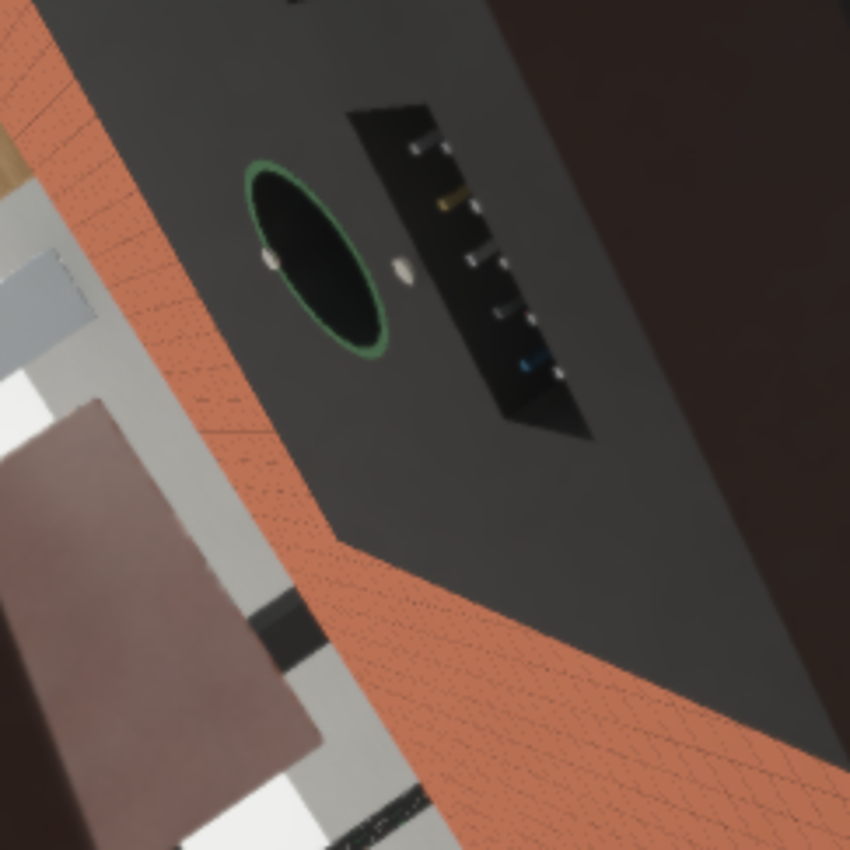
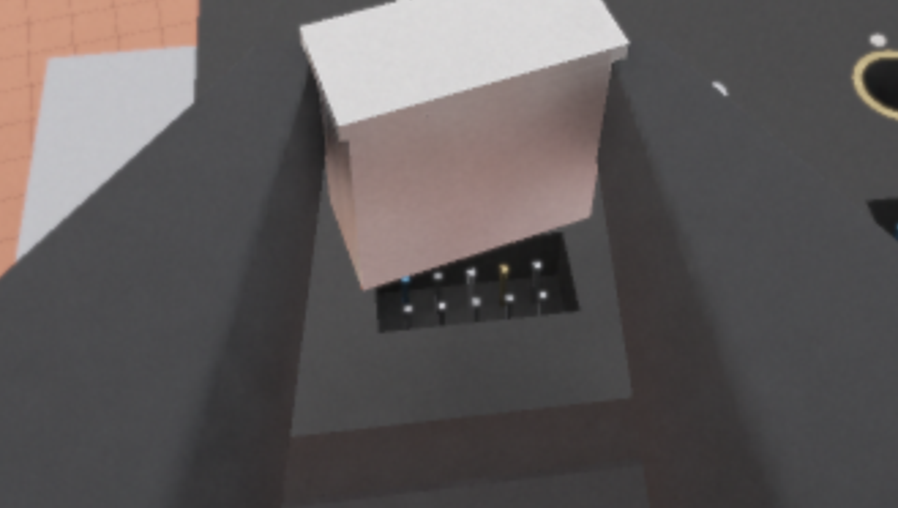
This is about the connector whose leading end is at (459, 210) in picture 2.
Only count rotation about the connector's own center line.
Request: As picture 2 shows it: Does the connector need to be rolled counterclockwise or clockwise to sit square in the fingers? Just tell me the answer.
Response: clockwise
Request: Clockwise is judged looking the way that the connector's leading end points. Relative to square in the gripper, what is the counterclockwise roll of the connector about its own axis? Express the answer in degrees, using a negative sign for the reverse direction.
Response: 21
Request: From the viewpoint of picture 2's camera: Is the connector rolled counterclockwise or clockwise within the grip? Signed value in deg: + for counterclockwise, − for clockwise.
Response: 21
